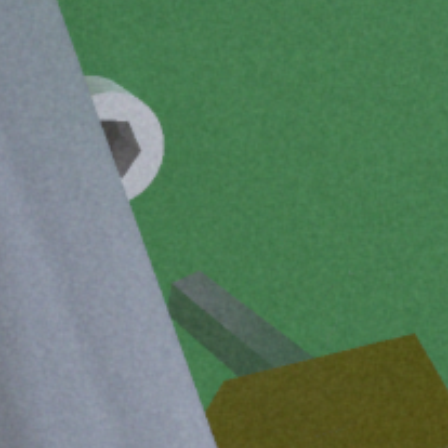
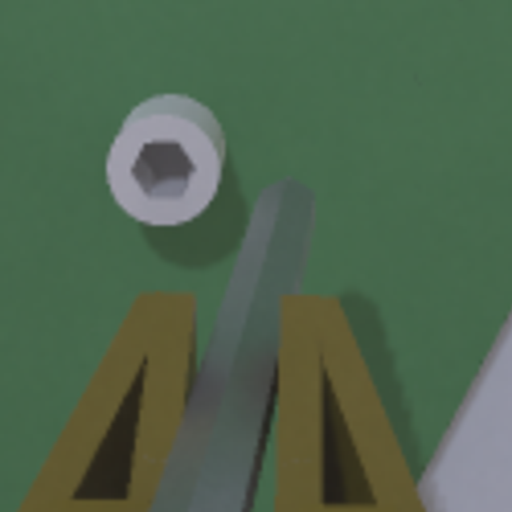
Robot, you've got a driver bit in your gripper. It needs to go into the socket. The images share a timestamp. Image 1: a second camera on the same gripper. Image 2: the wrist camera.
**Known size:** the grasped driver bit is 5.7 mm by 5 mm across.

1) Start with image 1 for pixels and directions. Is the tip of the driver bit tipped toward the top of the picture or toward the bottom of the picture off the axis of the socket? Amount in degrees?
down, 3°
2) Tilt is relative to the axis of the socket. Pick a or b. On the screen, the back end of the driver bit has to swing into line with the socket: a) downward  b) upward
a
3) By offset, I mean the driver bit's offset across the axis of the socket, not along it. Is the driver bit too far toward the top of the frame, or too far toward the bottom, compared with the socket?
Too far toward the bottom
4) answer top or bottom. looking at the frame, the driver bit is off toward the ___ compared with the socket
bottom
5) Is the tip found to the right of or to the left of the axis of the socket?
right
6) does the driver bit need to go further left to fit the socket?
yes
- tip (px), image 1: (193, 299)
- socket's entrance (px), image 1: (109, 149)
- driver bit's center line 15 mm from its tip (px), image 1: (252, 347)
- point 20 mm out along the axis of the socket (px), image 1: (176, 206)
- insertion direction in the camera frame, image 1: [-0.33, -0.38, 0.87]
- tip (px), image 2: (288, 206)
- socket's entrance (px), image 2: (163, 170)
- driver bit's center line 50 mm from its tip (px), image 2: (223, 438)
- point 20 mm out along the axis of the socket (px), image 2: (138, 237)
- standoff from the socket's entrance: 11 mm
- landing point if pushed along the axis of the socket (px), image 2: (292, 169)
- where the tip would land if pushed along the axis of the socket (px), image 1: (155, 262)
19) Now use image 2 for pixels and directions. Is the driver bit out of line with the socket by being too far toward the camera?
Yes
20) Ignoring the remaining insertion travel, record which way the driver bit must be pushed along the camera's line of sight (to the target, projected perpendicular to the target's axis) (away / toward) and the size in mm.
Away, 3 mm
